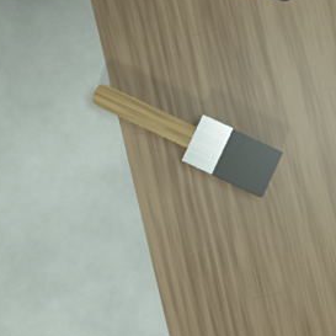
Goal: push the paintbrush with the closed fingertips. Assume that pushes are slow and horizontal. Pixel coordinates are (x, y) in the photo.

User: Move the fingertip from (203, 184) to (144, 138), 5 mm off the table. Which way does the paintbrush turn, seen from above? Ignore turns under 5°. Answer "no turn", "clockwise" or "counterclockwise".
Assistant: no turn
